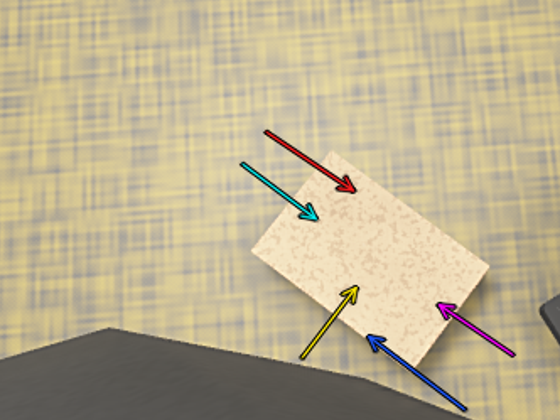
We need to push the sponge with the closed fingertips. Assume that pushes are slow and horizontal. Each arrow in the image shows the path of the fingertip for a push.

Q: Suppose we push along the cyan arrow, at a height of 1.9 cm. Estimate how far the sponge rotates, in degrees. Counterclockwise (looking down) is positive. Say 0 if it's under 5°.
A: 0
